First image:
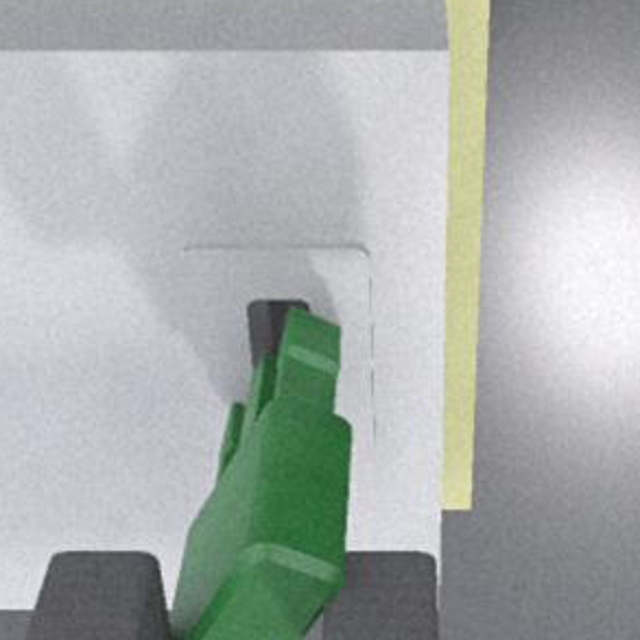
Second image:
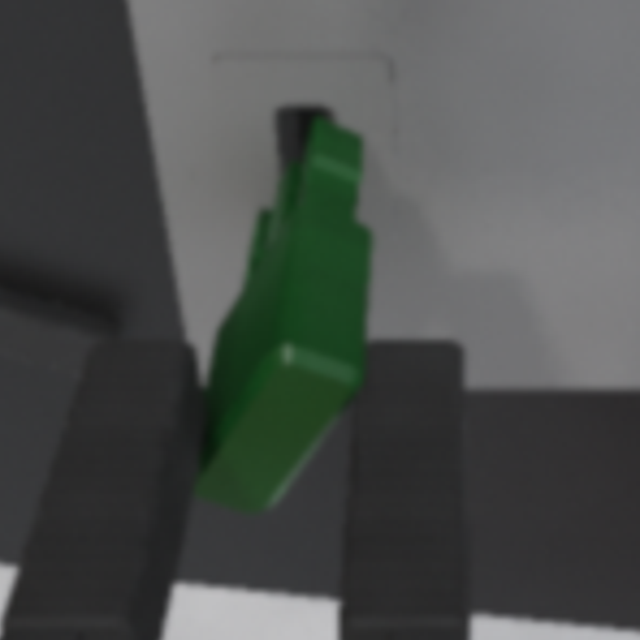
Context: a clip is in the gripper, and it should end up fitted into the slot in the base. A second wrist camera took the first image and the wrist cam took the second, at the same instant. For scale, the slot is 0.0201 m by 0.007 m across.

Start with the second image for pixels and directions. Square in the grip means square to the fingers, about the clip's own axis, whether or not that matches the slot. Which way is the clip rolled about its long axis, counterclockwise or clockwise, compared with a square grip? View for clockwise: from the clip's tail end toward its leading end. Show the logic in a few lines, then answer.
Across its leading end, its midline runs from (285, 168) to (332, 187)
Square in the fingers, that would run from (283, 177) to (334, 177)
So it's rolled about 29° clockwise
Final answer: Clockwise

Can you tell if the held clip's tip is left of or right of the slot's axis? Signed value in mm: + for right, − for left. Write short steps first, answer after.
Leading end at (308, 177), slot at (309, 174)
Gap along the axis ≈ 0.1 mm
Pushed straight in, it lands at (309, 176)
Its miss has a component of 0.3 px left
Scale that way ≈ 8.58 px/mm
Offset = 0.3 / 8.58 = 0.0 mm
Final answer: 0.0

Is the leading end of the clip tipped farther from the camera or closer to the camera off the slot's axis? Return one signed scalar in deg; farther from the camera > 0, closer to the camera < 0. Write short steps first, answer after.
Leading end at (308, 177)
30 mm back along its center line: (279, 378)
If it were straight, that would be at (279, 378)
The difference has a component of 0.0 px closer to the camera
At about 7.03 px/mm, that's 0.0 / 7.03 = 0.0 mm
Its tail end leans asin(0.0 / 30) = 0° that way
Final answer: 0

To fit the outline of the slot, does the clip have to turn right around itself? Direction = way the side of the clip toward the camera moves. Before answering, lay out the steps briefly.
Across its leading end, its midline runs from (285, 168) to (332, 187)
Matched to the slot, that would run from (283, 177) to (334, 177)
So it's rolled about 29° right
Final answer: No

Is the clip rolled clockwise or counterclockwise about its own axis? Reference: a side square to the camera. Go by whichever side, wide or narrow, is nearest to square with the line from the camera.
Clockwise

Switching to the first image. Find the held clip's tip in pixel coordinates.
(283, 370)

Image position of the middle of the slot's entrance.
(283, 371)

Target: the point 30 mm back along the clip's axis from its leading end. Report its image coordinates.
(254, 577)

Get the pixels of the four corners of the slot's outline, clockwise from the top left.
(245, 299), (310, 299), (318, 438), (258, 438)

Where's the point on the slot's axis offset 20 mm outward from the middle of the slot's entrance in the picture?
(265, 499)

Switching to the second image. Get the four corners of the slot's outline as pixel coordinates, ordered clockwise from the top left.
(273, 106), (335, 106), (343, 238), (286, 238)

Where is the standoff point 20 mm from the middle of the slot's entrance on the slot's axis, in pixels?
(291, 298)

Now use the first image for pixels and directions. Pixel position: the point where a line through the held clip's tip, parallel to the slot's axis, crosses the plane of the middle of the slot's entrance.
(284, 369)
